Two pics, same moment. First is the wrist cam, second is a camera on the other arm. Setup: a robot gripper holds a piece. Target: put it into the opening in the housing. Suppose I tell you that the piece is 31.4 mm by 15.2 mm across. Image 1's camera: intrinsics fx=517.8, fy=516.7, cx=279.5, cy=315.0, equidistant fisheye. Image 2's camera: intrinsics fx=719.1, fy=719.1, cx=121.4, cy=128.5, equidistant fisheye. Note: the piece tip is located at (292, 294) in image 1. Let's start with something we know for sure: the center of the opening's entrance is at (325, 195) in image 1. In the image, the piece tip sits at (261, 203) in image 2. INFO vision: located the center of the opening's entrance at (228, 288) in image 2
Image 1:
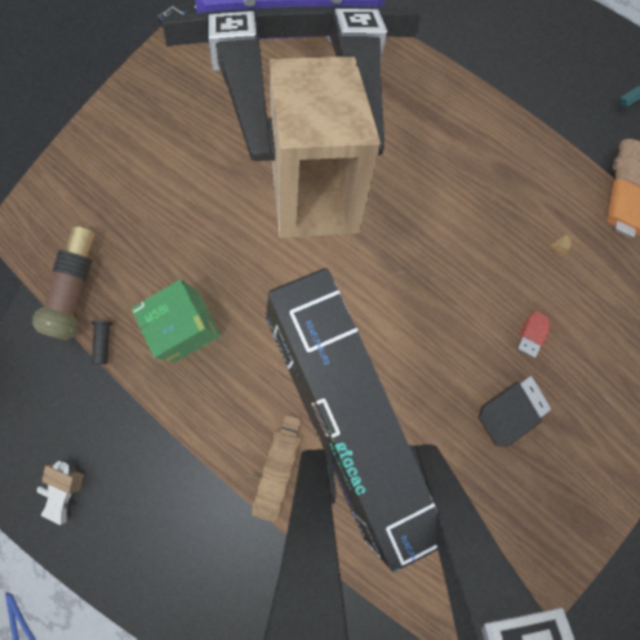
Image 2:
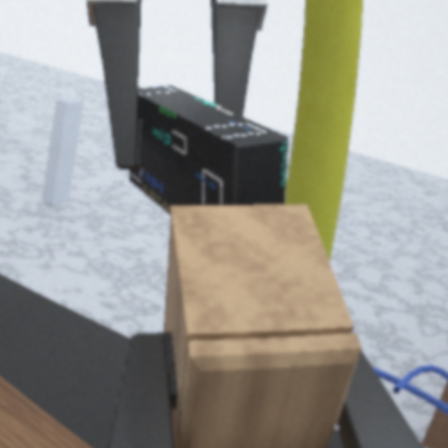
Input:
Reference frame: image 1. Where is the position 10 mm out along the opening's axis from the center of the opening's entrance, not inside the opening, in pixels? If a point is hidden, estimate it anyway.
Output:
(329, 223)
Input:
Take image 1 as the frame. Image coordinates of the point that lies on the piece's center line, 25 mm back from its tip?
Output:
(332, 382)
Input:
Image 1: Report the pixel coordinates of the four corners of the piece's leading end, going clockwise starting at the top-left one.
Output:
(269, 290), (324, 267), (310, 297), (266, 315)
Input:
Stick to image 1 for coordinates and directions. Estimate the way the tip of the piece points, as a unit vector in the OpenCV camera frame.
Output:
[-0.40, -0.90, 0.16]
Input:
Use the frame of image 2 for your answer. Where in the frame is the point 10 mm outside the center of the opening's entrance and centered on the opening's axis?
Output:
(222, 258)
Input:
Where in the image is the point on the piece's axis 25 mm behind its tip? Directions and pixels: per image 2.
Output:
(214, 173)
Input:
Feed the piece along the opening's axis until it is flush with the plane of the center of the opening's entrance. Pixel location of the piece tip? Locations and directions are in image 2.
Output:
(287, 287)
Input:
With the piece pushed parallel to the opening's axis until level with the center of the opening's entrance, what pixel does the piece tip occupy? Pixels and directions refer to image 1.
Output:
(282, 198)
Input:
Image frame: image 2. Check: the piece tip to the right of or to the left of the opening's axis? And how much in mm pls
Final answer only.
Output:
11.8 mm right
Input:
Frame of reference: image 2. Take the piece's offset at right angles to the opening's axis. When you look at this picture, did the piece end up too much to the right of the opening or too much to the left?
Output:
right
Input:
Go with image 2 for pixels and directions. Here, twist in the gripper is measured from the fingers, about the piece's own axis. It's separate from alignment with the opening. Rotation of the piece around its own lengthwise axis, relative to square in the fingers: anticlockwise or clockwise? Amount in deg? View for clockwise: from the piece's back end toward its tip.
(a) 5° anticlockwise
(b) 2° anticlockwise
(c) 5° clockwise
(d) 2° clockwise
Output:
d
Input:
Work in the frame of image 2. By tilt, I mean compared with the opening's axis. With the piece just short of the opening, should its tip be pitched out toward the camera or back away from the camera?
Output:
Back away from the camera
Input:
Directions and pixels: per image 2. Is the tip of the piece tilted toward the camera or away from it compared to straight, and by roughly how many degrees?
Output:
Toward the camera, 8°
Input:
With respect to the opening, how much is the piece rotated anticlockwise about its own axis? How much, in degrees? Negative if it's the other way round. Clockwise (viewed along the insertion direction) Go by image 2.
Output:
1
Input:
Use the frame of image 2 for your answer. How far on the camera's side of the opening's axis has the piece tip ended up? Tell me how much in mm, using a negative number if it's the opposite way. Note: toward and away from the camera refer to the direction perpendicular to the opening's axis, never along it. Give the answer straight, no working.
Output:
-4.1
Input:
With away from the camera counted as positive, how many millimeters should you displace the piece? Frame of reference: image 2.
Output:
-4.1 mm
